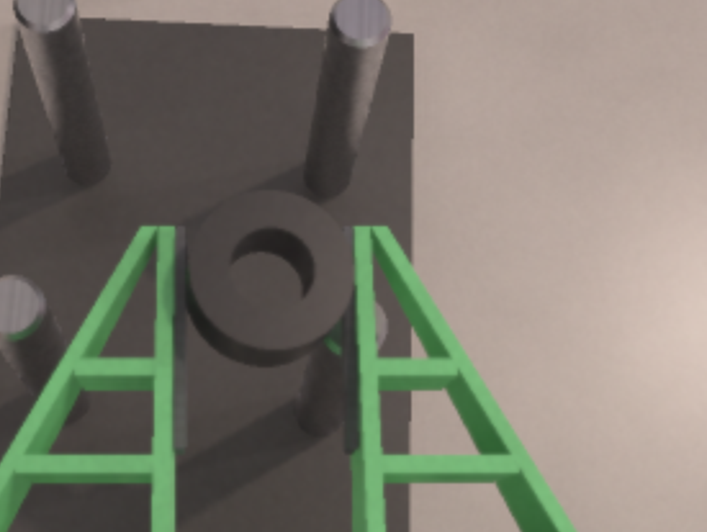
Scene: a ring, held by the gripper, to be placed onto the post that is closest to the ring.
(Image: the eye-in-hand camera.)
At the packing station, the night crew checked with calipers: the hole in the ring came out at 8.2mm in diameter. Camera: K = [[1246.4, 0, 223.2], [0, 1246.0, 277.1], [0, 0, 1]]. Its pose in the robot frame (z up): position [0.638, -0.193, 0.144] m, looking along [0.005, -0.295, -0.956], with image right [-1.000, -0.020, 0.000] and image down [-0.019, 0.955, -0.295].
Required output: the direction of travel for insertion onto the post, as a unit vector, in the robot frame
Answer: [0.00, 0.00, -1.00]
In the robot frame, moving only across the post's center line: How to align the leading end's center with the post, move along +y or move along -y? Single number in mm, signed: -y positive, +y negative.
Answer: -1
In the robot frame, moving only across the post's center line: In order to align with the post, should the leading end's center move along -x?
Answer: yes
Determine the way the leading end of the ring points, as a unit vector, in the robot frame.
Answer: [0.10, 0.00, -1.00]
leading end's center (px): (262, 291)
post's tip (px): (353, 323)
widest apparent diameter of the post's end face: 56 px
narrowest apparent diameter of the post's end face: 53 px
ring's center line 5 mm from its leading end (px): (268, 276)
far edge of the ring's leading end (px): (280, 220)
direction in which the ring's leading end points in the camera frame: [-0.10, 0.29, 0.95]
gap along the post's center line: 10 mm
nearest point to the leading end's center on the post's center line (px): (363, 298)
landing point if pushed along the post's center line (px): (259, 316)
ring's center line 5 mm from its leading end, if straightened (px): (263, 276)
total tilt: 5.5°
